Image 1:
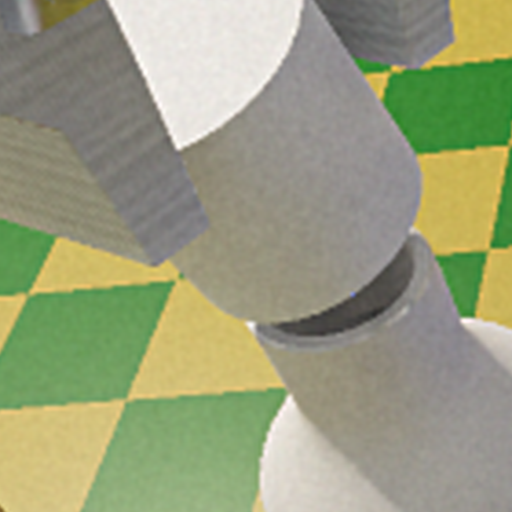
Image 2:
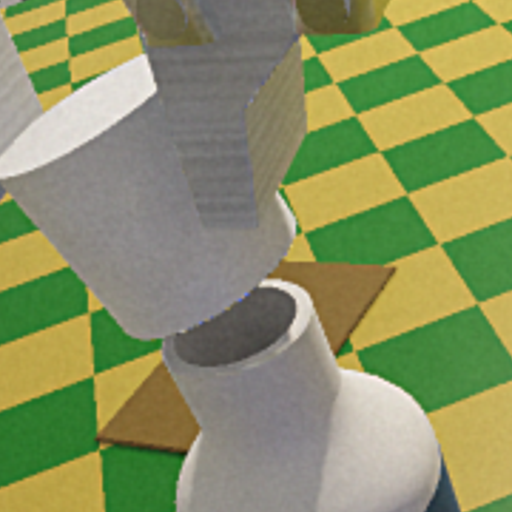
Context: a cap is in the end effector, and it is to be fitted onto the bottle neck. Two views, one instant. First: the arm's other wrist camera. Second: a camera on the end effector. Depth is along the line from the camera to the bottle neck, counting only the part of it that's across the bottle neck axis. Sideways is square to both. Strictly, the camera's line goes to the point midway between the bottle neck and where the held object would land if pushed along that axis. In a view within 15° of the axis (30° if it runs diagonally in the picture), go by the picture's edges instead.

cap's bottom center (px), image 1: (307, 218)
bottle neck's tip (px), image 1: (337, 279)
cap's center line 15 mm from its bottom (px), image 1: (225, 119)
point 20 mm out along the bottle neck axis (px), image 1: (261, 128)
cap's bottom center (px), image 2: (210, 273)
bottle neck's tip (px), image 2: (235, 324)
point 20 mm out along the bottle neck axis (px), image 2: (173, 196)
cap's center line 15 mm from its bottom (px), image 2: (138, 176)
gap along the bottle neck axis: 8.6 mm
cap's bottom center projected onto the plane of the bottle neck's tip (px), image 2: (235, 325)
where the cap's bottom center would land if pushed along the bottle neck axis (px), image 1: (337, 279)

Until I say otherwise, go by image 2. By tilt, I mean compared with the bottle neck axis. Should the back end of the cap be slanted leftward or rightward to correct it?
It should be slanted rightward.

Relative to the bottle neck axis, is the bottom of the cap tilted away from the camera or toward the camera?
toward

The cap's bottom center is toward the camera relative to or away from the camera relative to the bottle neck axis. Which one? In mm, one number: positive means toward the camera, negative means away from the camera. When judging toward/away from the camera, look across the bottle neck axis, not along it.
+0.1

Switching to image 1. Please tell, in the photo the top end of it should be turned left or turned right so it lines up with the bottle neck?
right

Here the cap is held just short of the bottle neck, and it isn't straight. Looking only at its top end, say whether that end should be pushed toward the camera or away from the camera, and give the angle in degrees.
Away from the camera, 6.8°
